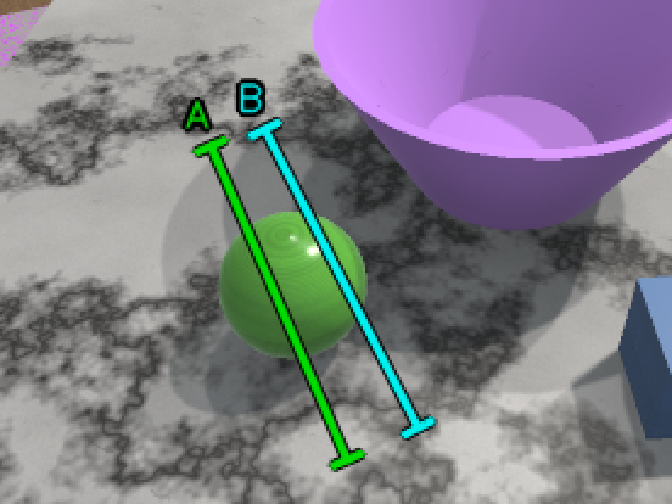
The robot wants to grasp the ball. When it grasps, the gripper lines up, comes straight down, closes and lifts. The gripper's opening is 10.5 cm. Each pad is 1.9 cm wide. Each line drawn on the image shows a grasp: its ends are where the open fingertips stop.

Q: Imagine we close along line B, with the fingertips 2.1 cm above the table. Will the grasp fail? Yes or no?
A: No
